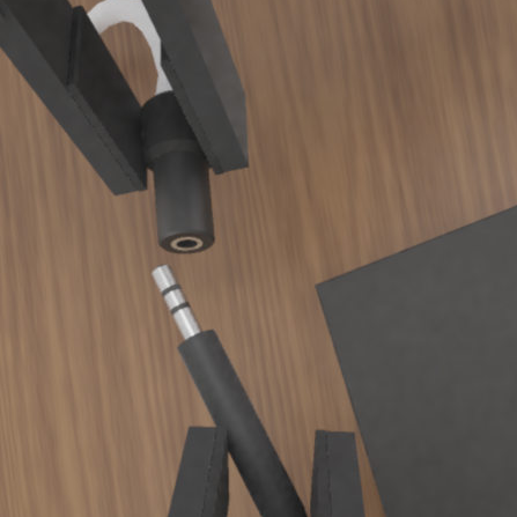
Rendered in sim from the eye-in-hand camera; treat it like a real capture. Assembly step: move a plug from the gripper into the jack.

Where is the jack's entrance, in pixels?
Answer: (186, 243)
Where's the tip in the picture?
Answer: (159, 267)
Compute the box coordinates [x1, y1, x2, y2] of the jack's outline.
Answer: [176, 239, 197, 248]
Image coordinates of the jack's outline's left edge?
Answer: (176, 244)
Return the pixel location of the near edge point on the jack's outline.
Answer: (186, 239)
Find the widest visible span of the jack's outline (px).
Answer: 22 px
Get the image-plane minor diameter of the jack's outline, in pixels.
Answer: 9 px
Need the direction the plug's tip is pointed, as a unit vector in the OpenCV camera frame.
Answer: [-0.45, -0.89, 0.09]
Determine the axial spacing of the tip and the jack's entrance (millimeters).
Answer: 5 mm
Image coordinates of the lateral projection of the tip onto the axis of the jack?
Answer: (189, 272)
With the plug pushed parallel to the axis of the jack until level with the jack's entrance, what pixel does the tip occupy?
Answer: (157, 238)
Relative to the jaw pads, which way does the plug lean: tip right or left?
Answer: left
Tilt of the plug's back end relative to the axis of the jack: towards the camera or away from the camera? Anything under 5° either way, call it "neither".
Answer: neither
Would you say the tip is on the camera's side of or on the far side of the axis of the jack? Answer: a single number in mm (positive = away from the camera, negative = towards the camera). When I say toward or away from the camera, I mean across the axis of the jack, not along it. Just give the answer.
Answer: -3
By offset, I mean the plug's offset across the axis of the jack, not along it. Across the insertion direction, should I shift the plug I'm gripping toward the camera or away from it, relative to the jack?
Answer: I should shift it away from the camera.
